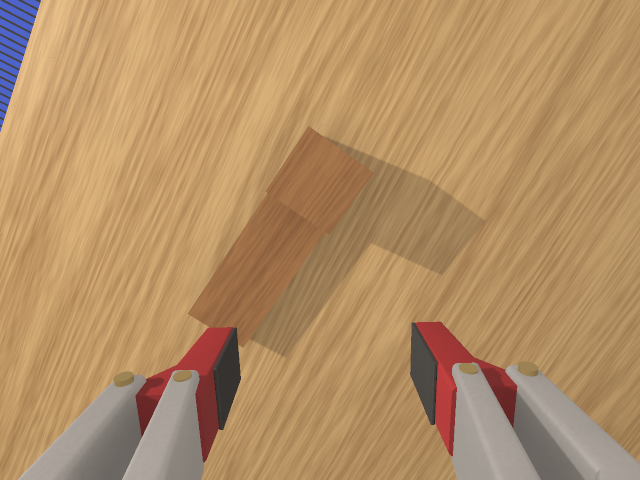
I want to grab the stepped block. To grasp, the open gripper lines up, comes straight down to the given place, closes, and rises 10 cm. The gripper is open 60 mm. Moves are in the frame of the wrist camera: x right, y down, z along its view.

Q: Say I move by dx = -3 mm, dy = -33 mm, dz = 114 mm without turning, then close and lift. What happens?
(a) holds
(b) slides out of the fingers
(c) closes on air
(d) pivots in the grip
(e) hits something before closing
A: c

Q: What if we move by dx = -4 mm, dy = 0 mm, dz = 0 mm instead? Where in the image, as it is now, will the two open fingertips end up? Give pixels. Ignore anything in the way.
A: (226, 353) and (398, 349)

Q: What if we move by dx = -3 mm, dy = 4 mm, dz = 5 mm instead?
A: (232, 360) and (397, 356)
